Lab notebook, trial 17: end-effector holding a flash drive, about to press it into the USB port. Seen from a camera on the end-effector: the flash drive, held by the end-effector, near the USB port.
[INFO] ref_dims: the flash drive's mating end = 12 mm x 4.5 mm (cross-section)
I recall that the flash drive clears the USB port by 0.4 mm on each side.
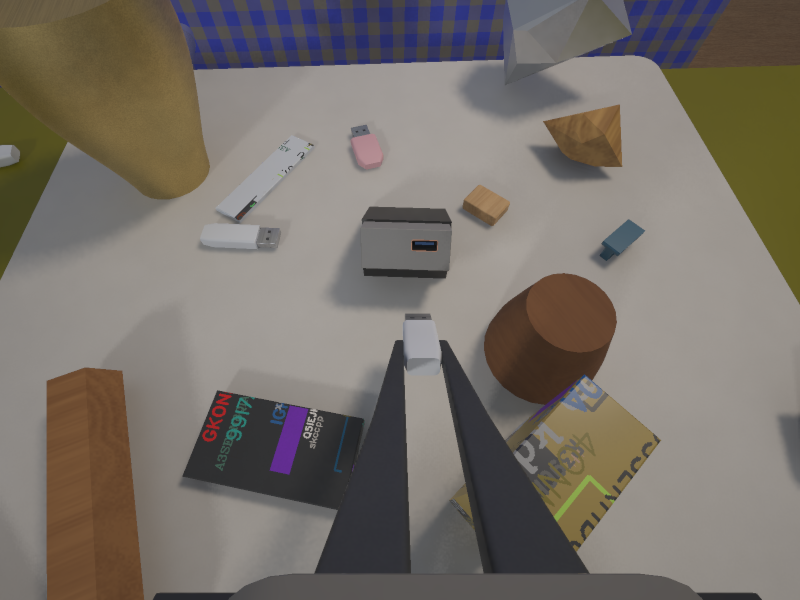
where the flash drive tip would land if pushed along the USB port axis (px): [416, 296]
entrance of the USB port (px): [424, 245]
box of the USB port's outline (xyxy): [411, 240, 437, 251]
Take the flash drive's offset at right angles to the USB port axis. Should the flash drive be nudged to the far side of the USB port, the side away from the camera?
No
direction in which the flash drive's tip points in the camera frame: [0.00, -0.34, 0.94]
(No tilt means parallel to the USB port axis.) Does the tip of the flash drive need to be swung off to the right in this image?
Yes.
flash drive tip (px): [417, 317]
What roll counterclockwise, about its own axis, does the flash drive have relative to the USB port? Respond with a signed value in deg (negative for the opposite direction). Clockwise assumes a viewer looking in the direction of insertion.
1
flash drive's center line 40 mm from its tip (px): [422, 359]
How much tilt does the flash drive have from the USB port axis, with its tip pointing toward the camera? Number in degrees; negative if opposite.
-1
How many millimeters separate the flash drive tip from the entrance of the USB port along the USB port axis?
Unclear when looking along the axis: about 17 to 39 mm. A look from the side would help.
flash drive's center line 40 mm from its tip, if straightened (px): [419, 361]
